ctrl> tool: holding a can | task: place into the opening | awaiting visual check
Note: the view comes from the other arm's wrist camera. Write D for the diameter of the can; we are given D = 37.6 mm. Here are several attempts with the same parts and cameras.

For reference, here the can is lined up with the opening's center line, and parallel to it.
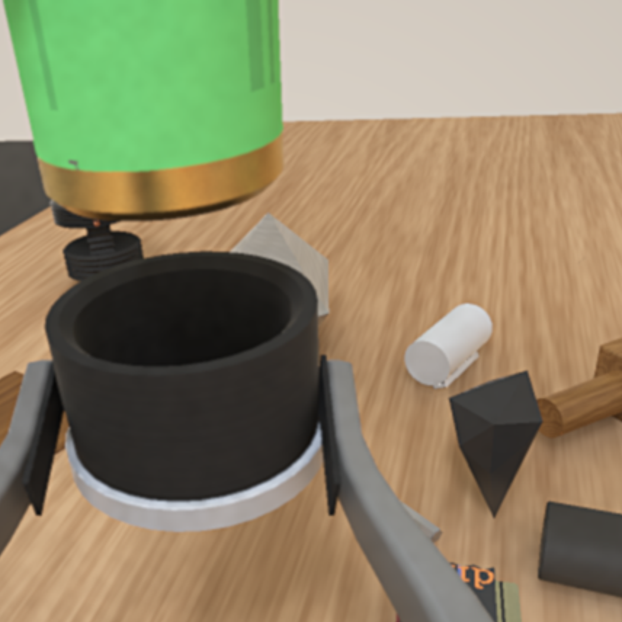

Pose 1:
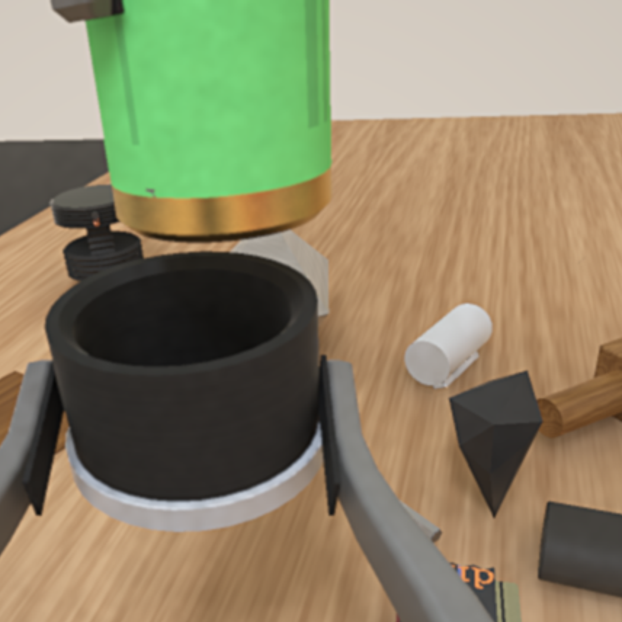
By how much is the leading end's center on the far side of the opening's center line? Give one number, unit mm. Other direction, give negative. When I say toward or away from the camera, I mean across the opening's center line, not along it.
8.7

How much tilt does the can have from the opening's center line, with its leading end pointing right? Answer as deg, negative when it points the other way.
0

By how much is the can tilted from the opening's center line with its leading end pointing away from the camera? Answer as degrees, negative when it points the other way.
-4
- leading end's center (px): (224,213)
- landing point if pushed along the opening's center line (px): (230,278)

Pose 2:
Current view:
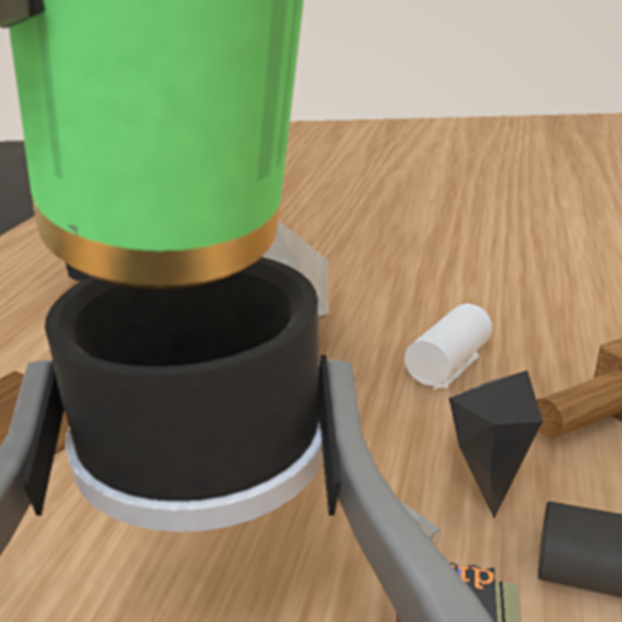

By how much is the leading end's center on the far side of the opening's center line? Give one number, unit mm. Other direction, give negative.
-3.1

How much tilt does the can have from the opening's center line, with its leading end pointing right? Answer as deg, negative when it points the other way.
-6

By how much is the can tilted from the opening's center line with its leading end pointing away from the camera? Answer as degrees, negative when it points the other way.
10
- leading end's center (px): (159,229)
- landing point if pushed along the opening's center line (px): (170,312)

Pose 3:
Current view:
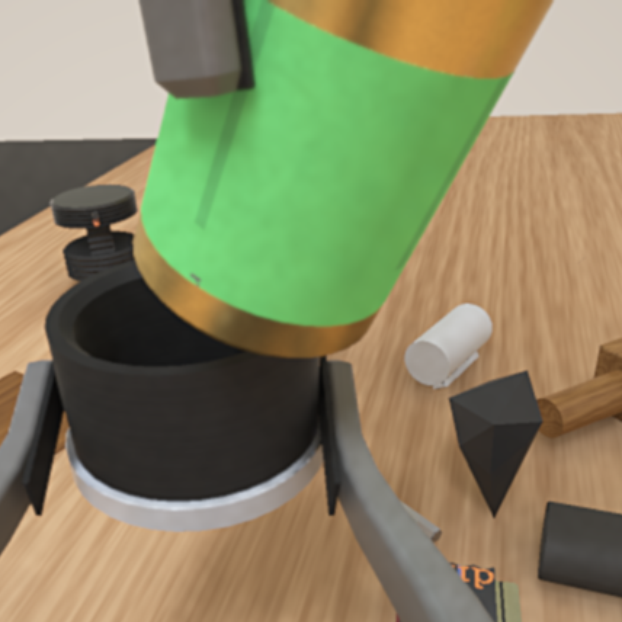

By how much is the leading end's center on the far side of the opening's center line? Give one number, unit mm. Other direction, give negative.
-14.6

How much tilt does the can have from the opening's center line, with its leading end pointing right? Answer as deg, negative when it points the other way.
-20

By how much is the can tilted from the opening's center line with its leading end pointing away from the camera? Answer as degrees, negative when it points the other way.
13
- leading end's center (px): (253,280)
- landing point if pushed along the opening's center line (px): (257,336)

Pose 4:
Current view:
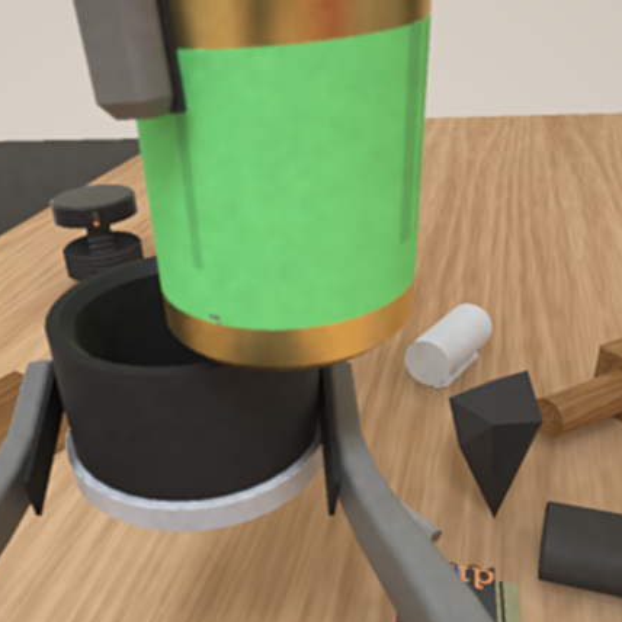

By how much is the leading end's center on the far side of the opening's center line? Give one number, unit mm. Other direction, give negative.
-14.6

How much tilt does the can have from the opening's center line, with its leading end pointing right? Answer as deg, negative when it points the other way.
1

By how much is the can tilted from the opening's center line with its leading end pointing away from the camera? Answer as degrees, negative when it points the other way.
1
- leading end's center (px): (288,313)
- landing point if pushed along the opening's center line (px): (289,334)

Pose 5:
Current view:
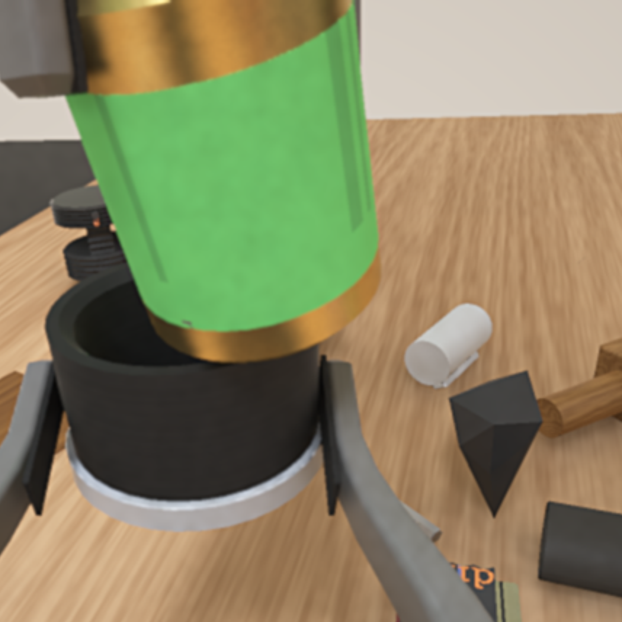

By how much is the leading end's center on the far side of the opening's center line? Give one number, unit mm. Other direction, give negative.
-8.6

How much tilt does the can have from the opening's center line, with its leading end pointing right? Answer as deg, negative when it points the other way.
9

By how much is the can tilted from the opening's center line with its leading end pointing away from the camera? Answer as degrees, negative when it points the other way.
9
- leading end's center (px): (265,293)
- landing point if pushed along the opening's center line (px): (266,318)

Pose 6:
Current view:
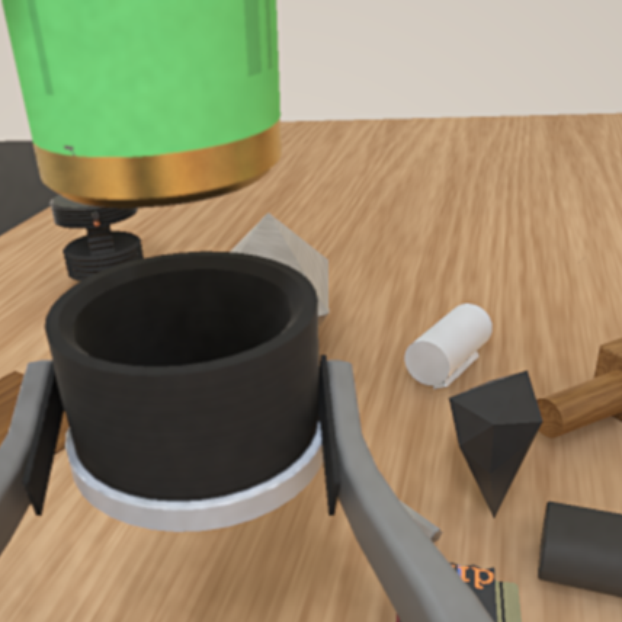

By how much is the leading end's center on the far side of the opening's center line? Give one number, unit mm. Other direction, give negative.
0.3

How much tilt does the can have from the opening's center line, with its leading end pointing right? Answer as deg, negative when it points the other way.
0

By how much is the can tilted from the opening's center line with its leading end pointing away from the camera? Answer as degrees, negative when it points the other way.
0
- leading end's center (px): (163,172)
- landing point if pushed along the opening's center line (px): (180,302)
